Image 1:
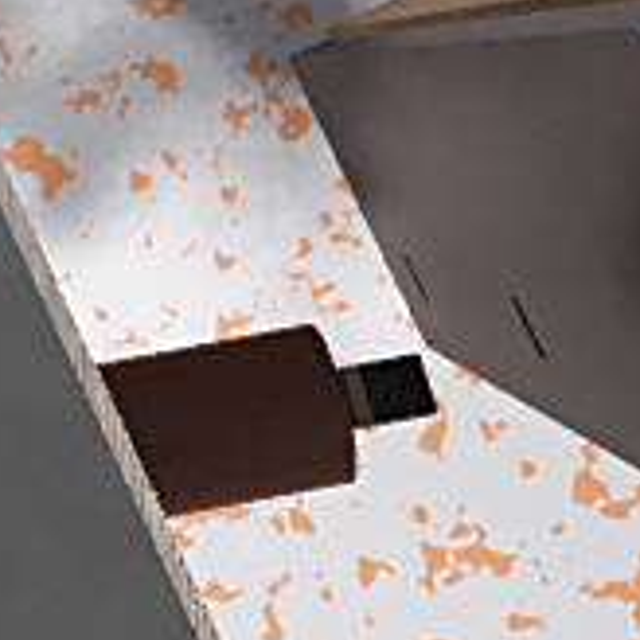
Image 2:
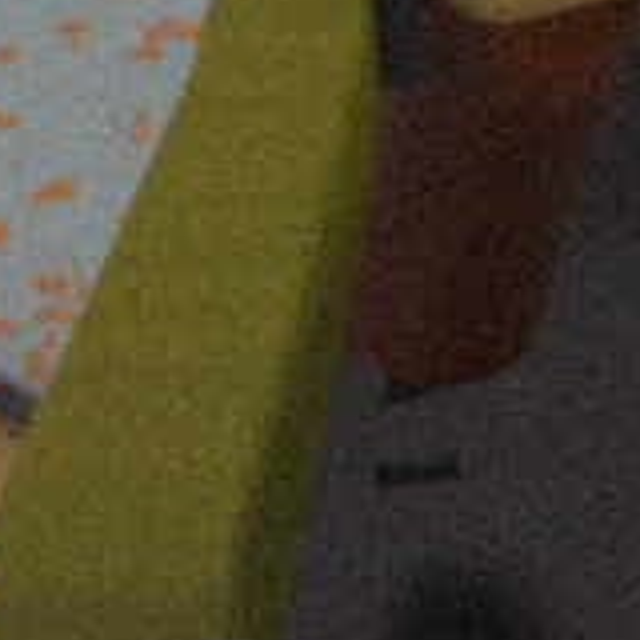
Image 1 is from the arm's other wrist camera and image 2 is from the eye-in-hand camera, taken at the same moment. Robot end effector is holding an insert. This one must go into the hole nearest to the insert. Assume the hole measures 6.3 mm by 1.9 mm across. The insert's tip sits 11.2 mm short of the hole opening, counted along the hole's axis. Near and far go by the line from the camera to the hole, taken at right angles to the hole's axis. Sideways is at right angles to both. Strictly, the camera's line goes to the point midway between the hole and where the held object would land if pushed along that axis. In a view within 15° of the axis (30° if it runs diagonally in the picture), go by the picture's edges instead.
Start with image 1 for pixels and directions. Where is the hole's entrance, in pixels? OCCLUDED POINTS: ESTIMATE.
[528, 327]
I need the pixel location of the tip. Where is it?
[428, 383]
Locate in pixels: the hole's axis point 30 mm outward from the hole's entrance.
[241, 460]
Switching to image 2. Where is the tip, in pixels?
[407, 392]
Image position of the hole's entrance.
[417, 472]
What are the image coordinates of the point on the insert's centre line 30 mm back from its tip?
[495, 95]
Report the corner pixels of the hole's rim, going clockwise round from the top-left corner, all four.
[375, 465], [458, 458], [460, 478], [376, 486]
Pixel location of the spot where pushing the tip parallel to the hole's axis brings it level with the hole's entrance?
[415, 489]
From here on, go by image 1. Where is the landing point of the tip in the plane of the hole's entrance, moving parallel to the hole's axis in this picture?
[536, 333]
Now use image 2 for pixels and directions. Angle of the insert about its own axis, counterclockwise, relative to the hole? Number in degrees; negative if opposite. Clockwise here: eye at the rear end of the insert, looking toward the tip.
26
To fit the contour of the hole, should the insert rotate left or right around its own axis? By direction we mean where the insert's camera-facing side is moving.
left
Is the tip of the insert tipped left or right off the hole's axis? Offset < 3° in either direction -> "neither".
left
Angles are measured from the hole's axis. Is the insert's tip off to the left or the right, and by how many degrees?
The left, 14°
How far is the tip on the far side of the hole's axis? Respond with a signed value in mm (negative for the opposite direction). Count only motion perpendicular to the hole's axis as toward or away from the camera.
-1.6
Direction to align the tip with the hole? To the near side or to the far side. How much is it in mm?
far side, 1.6 mm
